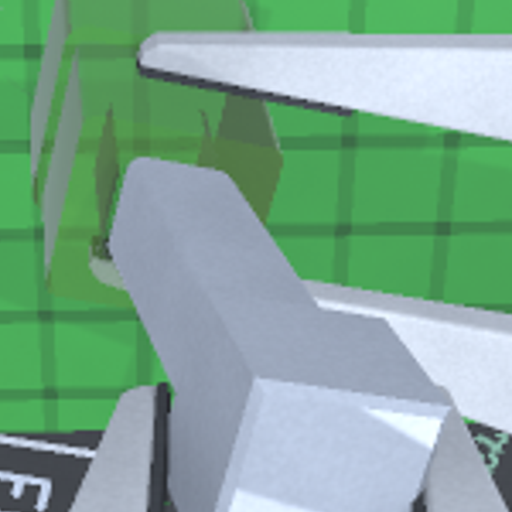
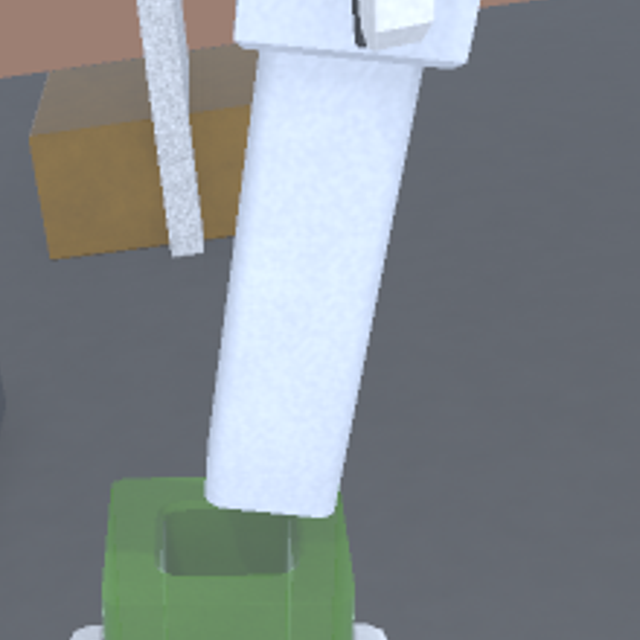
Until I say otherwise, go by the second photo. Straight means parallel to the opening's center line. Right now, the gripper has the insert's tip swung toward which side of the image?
Left
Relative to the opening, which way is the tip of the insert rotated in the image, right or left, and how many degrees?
Left, 7.0 degrees
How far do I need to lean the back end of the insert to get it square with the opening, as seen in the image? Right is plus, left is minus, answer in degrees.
-7.0°
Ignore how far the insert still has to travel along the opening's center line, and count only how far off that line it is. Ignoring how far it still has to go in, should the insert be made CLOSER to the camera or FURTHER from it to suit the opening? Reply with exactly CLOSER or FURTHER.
CLOSER
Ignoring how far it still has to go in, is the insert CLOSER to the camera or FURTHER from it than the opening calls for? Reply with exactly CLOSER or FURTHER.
FURTHER
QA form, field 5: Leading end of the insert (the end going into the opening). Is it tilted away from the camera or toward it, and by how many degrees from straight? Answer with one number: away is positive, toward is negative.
5.7°
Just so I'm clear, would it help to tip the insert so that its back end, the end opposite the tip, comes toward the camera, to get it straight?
No
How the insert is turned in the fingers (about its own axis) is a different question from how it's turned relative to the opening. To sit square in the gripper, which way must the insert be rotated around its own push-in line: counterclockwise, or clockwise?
It must be rotated counterclockwise, by 17.1 degrees.
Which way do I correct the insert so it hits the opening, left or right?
left
